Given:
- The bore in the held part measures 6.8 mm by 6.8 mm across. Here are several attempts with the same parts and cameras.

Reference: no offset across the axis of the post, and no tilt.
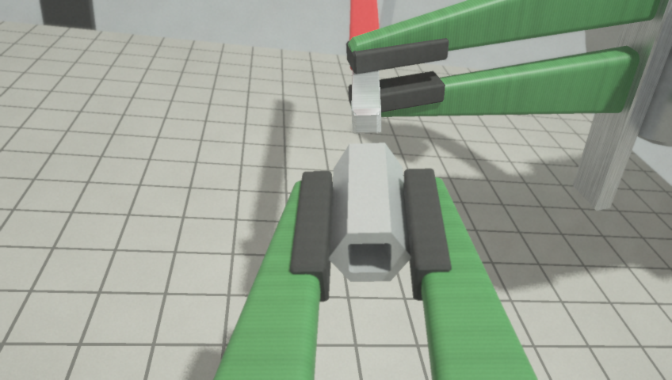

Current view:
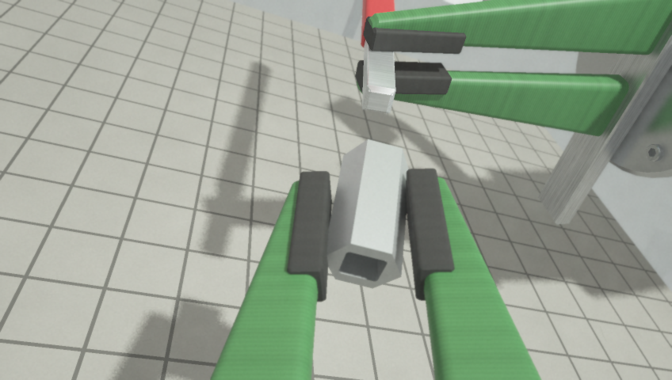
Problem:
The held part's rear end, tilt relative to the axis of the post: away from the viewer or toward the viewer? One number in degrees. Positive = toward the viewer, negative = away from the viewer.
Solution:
-7
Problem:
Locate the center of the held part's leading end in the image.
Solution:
[376, 163]

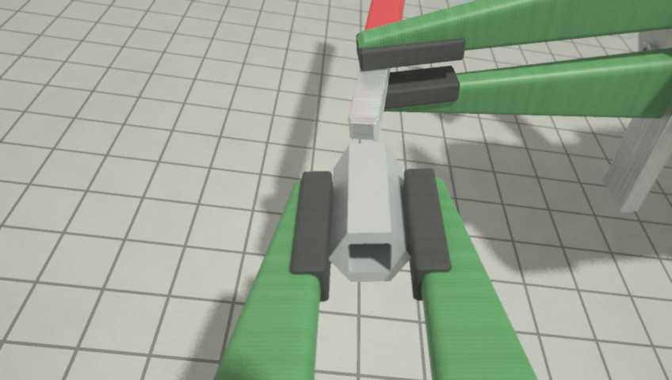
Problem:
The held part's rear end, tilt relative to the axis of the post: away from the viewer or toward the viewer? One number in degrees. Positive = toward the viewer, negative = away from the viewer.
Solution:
10
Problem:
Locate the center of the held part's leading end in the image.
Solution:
[367, 166]
